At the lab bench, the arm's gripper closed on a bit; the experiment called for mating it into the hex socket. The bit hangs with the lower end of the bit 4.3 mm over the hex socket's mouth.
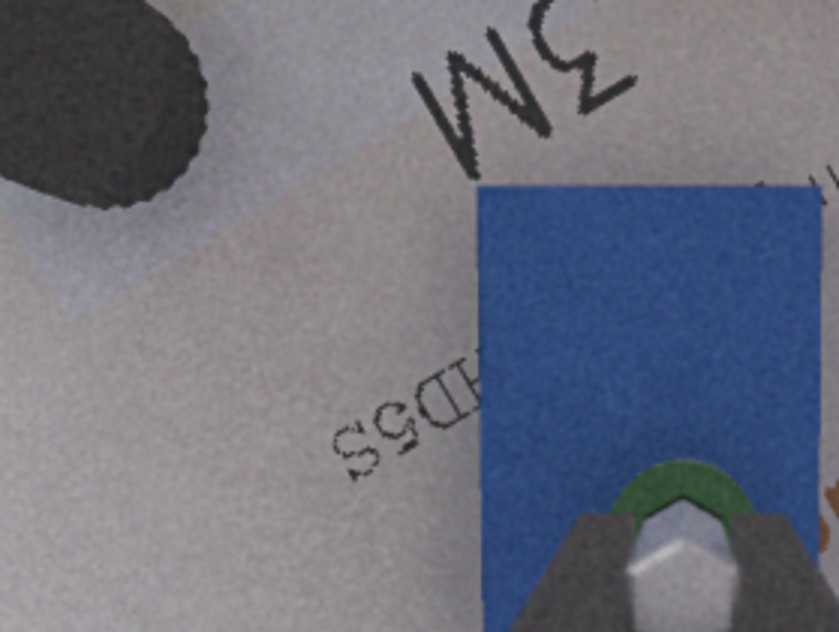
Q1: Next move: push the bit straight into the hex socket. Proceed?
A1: Yes. It's lined up and straight, so push it straight in.
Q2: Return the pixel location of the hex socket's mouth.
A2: (682, 539)
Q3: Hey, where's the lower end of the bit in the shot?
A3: (682, 542)
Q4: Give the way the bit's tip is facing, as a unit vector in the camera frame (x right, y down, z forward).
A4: [0.00, -0.10, 0.99]
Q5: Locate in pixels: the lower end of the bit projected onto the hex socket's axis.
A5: (682, 542)
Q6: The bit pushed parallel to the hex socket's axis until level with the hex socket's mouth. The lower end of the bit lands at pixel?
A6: (682, 539)
